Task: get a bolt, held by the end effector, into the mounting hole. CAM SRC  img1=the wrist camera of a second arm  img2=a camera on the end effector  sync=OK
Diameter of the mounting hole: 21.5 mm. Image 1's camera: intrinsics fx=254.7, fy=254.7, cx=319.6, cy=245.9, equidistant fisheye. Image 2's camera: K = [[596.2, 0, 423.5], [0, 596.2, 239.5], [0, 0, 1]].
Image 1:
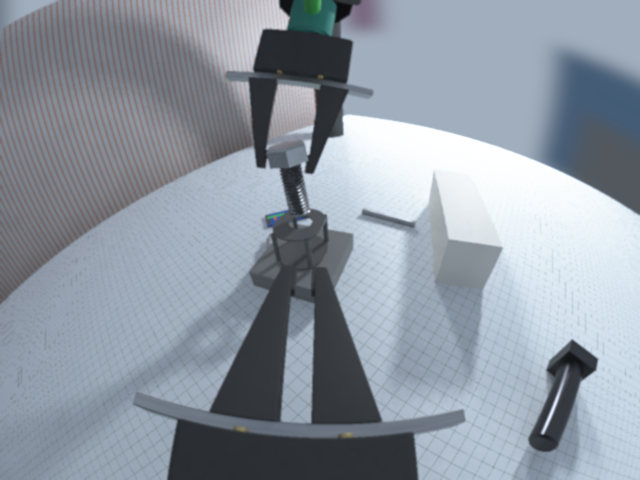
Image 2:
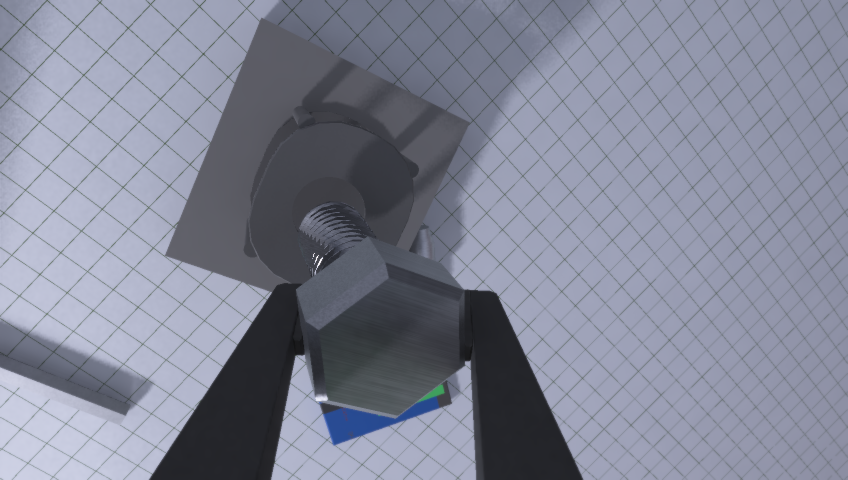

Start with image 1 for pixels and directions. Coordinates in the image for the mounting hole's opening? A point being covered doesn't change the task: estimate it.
(300, 221)
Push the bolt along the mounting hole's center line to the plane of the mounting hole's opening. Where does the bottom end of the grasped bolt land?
(300, 219)
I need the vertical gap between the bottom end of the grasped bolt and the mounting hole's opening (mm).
8 mm
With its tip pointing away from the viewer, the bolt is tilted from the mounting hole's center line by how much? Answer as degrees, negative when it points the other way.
-6.0
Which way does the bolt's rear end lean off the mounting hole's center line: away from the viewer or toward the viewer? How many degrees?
Away, 6.0°
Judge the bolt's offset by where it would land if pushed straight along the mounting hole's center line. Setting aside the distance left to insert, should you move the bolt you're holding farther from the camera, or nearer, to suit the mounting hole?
Nearer
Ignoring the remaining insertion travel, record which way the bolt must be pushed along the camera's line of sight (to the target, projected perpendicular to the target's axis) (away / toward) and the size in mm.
Toward, 4 mm
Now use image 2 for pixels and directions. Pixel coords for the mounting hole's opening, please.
(329, 213)
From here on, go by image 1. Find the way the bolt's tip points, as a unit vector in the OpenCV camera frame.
[0.16, 0.82, 0.56]
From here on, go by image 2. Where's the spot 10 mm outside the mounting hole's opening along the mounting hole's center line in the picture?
(333, 221)
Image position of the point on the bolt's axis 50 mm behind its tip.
(376, 317)
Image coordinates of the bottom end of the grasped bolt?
(332, 233)
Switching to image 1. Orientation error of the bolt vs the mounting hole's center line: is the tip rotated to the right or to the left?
Right
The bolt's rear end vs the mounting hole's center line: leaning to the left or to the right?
Left
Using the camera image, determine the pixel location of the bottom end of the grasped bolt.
(299, 212)
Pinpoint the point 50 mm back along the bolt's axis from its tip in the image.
(288, 159)
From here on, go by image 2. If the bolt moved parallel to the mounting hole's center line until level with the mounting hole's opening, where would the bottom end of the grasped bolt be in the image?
(329, 225)
